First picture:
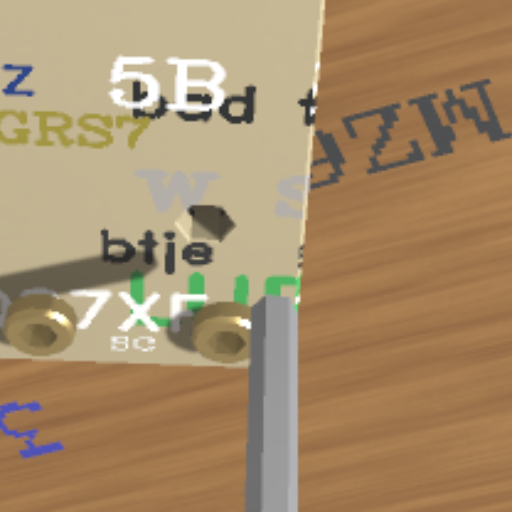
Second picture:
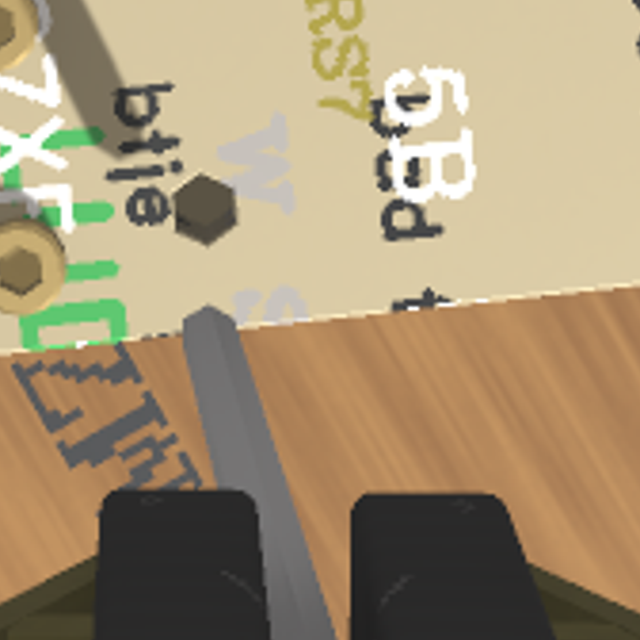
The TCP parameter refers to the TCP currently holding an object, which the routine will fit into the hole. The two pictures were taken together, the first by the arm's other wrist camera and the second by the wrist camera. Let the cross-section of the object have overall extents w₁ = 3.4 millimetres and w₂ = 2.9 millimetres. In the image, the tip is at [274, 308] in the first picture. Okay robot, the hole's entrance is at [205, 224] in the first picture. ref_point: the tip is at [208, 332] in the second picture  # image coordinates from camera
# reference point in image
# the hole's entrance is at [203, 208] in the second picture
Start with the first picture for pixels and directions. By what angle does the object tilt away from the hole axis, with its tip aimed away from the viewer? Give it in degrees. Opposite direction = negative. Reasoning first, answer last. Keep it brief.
Tip at [274, 308]
10 mm back along its center line: [272, 426]
If it were straight, that would be at [272, 432]
The difference has a component of 6.0 px toward the viewer
At about 9.33 px/mm, that's 6.0 / 9.33 = 0.6 mm
Its rear end leans asin(0.6 / 10) = 3° that way, so its tip points away from the viewer
Answer: 3
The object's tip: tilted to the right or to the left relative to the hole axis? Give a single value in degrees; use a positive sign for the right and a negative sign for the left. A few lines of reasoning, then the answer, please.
Tip at [274, 308]
10 mm back along its center line: [272, 426]
If it were straight, that would be at [272, 432]
The difference has a component of 0.3 px to the left
At about 15.0 px/mm, that's 0.3 / 15.0 = 0.0 mm
Its rear end leans asin(0.0 / 10) = 0° that way
Answer: 0
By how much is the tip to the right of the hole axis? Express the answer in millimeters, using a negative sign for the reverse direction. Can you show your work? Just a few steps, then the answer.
Tip at [274, 308], hole at [205, 224]
Gap along the axis ≈ 7.0 mm
Pushed straight in, it lands at [275, 231]
Its miss has a component of 70.6 px to the right
Scale that way ≈ 13.2 px/mm
Offset = 70.6 / 13.2 = 5.3 mm
Answer: 5.3
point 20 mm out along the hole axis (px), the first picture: [189, 466]
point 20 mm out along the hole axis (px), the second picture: [210, 305]
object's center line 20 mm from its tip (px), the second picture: [241, 451]
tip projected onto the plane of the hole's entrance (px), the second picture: [206, 296]
